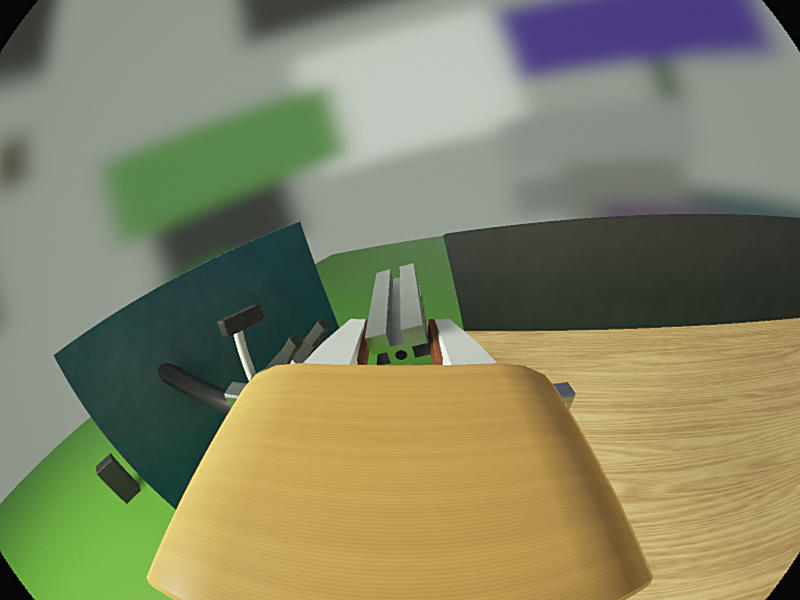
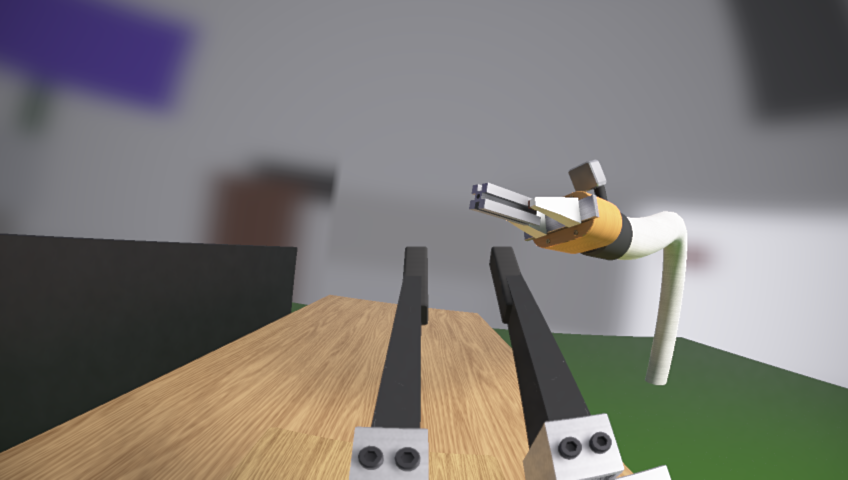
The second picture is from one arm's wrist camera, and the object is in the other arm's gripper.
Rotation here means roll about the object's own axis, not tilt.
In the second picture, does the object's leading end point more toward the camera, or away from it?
toward
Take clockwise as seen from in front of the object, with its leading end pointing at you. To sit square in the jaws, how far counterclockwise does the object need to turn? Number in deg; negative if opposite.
+15
